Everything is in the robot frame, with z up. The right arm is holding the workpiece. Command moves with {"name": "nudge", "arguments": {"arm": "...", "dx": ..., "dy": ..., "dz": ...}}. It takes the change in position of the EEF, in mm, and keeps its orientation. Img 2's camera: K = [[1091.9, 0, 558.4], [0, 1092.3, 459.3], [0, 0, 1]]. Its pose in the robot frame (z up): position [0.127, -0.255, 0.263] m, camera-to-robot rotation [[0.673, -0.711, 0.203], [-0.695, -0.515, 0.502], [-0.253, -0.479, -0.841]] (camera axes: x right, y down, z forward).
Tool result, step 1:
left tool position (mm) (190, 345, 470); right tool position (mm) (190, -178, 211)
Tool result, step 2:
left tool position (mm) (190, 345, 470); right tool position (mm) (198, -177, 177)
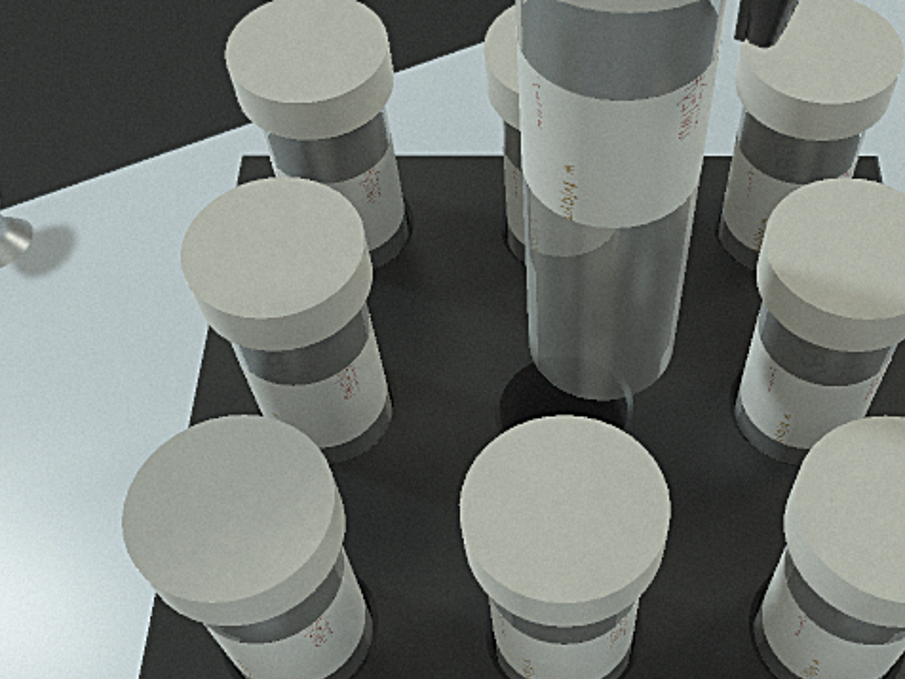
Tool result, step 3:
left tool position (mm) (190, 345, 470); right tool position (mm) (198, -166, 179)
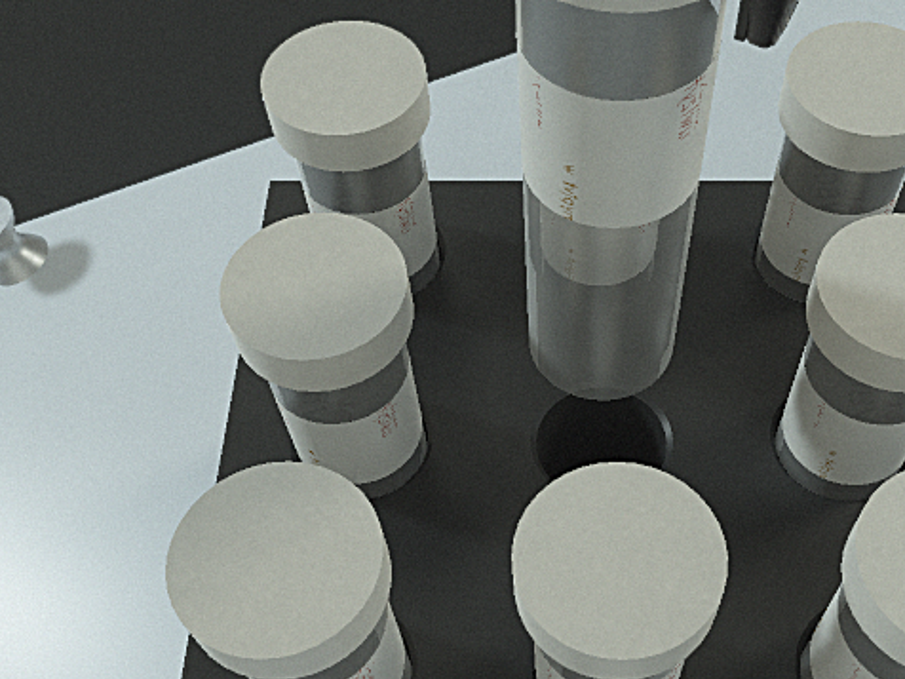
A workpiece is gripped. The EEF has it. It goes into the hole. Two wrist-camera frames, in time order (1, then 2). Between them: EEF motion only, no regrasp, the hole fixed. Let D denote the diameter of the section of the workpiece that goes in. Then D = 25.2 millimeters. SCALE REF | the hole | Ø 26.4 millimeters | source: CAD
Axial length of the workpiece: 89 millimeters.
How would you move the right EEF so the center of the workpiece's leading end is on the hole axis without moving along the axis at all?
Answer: {"name": "nudge", "arguments": {"arm": "right", "dx": 0, "dy": -1, "dz": 0}}
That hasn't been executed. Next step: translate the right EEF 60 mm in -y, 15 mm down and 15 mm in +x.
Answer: {"name": "nudge", "arguments": {"arm": "right", "dx": 15, "dy": -60, "dz": -15}}
